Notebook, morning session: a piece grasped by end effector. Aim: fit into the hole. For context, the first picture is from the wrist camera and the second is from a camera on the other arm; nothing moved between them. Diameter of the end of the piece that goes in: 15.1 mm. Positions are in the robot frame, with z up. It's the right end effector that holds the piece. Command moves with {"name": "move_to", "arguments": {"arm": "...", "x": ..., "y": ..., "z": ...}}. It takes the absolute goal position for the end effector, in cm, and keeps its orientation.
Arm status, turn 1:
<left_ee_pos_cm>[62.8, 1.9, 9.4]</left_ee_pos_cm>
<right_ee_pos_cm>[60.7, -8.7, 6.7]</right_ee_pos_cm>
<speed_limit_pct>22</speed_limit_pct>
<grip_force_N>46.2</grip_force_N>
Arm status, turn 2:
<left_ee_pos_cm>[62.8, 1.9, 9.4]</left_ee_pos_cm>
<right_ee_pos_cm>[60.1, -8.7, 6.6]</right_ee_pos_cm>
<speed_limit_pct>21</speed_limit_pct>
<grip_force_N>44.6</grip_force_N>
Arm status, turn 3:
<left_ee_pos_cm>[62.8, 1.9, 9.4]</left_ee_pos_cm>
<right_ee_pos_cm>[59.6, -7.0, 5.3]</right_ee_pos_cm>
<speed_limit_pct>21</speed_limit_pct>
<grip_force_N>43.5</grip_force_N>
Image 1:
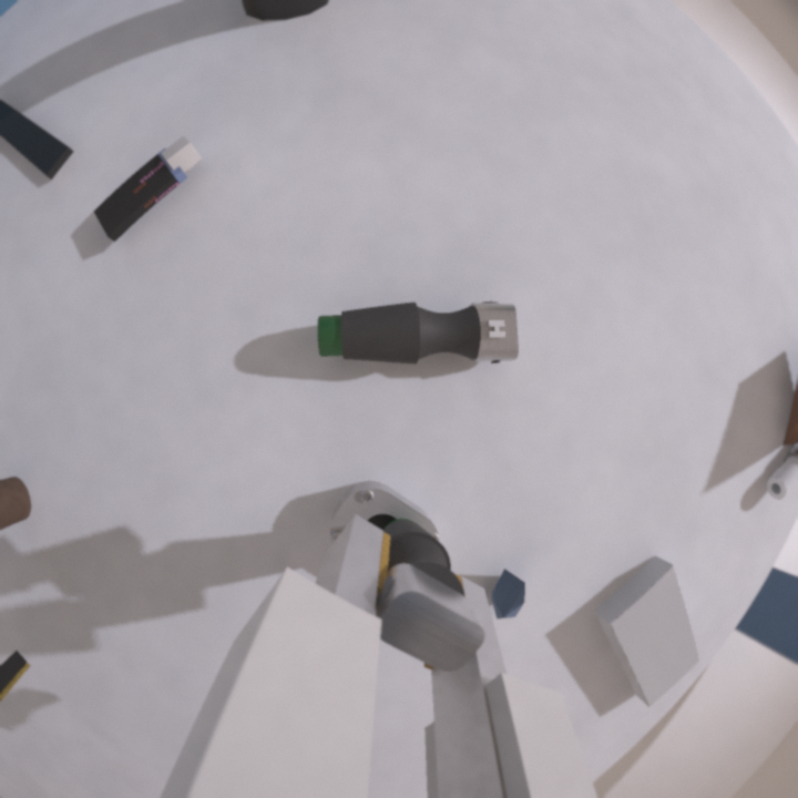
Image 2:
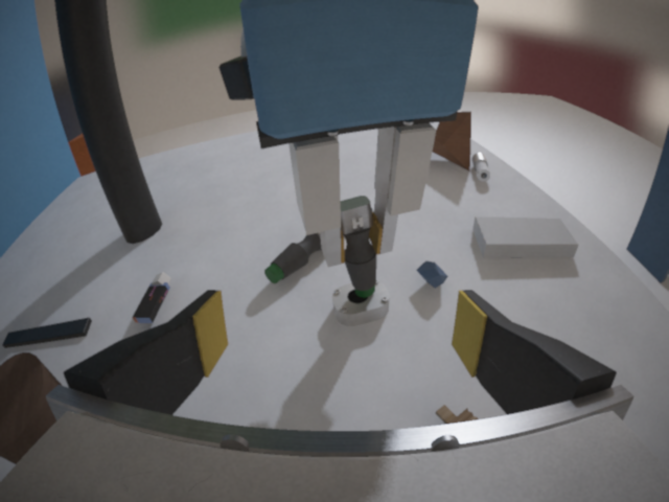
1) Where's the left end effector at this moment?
[62.8, 1.9, 9.4]
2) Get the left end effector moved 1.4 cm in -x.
{"name": "move_to", "arguments": {"arm": "left", "x": 61.4, "y": 1.9, "z": 9.4}}
